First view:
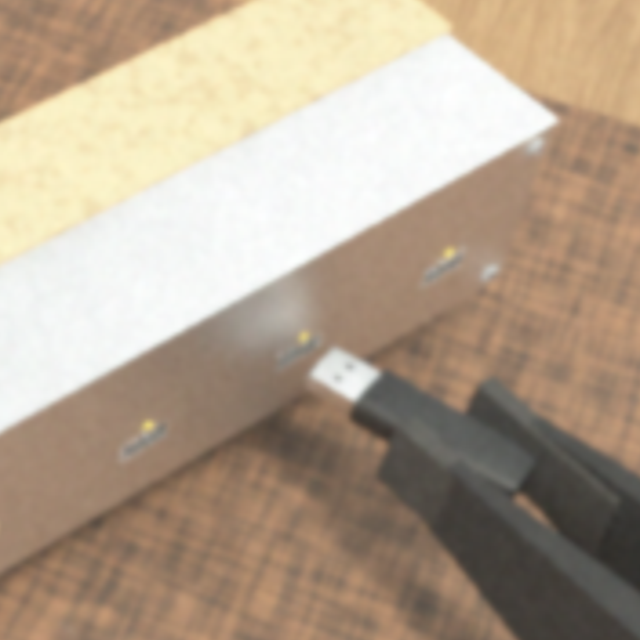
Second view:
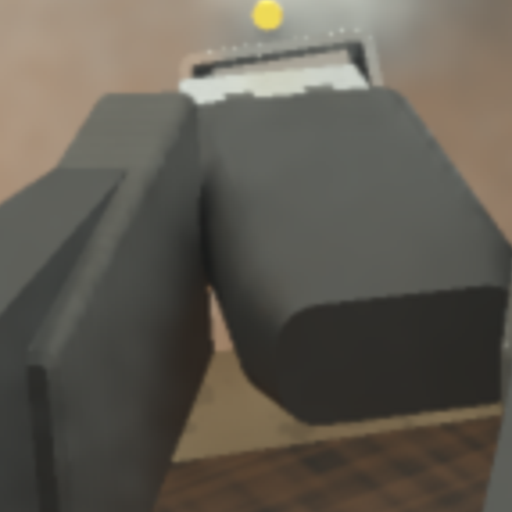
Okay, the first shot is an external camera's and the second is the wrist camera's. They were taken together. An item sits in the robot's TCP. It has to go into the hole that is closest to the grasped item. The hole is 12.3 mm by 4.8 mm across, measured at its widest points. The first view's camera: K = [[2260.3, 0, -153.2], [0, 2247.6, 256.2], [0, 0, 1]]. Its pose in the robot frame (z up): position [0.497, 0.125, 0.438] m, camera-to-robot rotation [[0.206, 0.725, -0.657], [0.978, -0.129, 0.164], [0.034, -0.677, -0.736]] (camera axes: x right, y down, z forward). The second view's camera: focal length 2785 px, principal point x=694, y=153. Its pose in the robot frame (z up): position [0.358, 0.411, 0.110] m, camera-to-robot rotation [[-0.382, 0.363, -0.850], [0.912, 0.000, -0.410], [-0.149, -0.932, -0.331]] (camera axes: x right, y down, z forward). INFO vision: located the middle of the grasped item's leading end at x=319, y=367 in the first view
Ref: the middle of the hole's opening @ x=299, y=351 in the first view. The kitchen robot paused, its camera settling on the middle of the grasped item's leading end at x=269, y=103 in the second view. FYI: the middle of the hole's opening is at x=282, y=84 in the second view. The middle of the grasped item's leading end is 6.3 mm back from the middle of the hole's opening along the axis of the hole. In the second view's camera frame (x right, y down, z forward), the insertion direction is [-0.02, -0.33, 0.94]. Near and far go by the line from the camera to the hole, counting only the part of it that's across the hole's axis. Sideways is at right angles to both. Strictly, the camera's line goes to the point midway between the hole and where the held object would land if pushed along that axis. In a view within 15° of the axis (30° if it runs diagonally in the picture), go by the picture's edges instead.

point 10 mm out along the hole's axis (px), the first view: x=330, y=379
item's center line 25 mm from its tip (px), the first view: x=418, y=423
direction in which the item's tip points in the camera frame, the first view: [-0.78, -0.48, 0.41]
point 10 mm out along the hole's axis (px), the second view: x=264, y=130
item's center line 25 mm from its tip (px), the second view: x=327, y=211
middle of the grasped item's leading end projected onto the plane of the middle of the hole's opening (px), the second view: x=281, y=74
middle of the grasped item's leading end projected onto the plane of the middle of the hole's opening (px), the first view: x=300, y=349
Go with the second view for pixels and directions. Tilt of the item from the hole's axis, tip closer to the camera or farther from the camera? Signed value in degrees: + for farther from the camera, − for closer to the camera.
9
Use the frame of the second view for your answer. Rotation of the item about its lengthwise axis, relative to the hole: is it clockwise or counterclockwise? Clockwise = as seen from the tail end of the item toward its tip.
clockwise
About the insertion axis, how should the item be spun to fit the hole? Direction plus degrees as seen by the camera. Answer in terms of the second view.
CCW 8°
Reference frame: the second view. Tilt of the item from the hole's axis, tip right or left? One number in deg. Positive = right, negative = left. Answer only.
-13
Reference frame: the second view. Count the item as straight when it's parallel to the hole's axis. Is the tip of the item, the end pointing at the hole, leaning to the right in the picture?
No
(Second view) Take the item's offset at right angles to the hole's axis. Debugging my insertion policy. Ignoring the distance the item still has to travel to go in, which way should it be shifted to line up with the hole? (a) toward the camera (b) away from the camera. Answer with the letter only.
b
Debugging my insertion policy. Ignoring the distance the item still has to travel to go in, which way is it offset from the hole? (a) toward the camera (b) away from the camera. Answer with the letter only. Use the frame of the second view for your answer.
a
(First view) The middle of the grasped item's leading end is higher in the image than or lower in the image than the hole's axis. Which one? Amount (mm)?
0.4 mm higher
